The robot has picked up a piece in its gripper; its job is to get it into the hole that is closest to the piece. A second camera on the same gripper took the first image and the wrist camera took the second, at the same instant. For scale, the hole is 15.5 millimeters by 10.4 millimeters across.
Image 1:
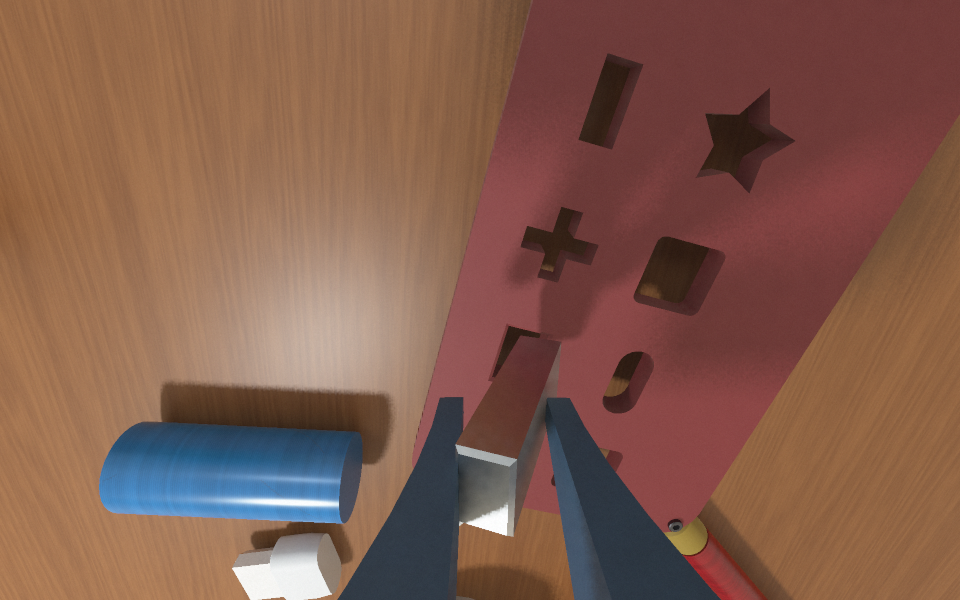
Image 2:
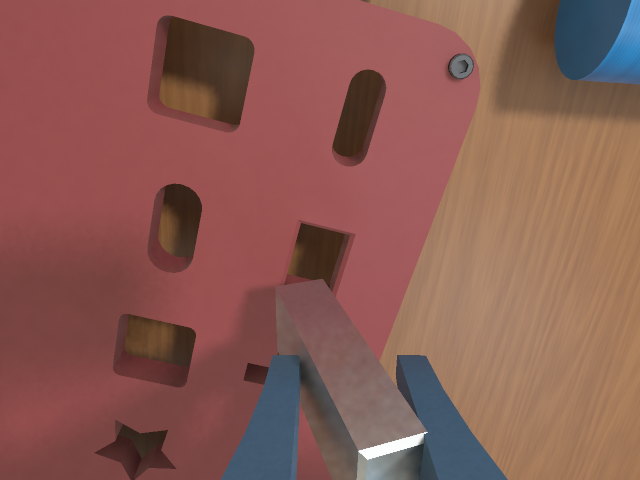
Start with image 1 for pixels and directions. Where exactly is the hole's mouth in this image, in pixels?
x=519, y=358

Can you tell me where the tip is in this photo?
x=539, y=365

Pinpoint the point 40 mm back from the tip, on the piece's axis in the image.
x=483, y=493

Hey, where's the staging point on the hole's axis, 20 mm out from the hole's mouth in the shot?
x=527, y=407

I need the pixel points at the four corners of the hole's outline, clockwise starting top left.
x=509, y=327, x=549, y=337, x=530, y=387, x=492, y=378

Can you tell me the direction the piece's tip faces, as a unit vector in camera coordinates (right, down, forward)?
[0.32, -0.33, 0.89]

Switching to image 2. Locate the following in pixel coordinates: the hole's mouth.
x=315, y=264

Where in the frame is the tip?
x=298, y=312

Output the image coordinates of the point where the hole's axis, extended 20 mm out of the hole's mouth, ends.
x=315, y=315

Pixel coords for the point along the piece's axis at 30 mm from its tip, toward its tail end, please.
x=359, y=426

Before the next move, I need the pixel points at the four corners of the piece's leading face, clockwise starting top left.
x=278, y=287, x=317, y=281, x=316, y=335, x=280, y=343

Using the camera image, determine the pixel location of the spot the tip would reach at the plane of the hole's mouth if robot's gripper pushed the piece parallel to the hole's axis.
x=300, y=284

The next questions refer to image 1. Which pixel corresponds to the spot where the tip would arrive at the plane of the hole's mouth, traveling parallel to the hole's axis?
x=533, y=341

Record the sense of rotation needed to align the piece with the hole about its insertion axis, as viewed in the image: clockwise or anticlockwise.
clockwise

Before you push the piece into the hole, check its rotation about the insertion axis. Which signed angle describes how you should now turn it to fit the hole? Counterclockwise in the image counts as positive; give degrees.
-15°

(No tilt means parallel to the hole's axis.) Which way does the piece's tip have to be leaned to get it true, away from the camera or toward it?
Toward

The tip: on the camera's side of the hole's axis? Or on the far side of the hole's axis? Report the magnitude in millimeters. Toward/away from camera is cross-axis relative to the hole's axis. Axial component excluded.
Camera's side, 4 mm

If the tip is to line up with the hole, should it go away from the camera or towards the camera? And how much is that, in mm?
Away, 4 mm

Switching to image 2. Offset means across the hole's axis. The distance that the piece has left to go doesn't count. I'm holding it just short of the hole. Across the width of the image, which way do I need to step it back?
To the right.

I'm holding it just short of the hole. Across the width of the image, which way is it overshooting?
To the left.
